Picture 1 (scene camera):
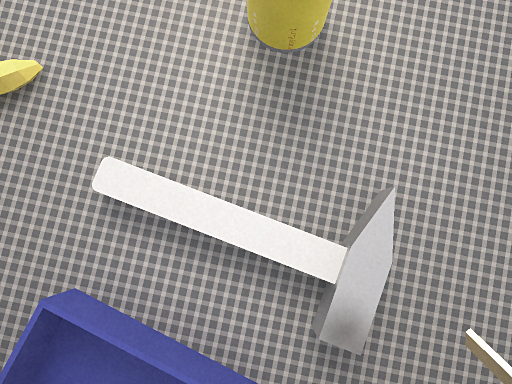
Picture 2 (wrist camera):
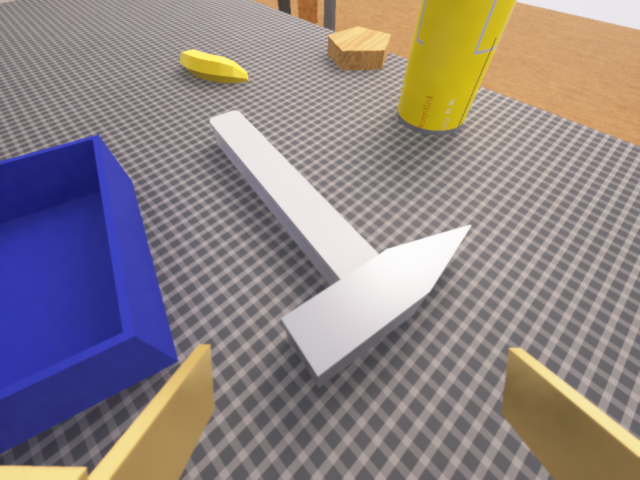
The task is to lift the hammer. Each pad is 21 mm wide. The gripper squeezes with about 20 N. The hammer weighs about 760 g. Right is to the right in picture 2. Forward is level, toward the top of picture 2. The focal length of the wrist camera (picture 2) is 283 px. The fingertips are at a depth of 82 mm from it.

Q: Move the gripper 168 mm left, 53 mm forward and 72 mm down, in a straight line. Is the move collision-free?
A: No.
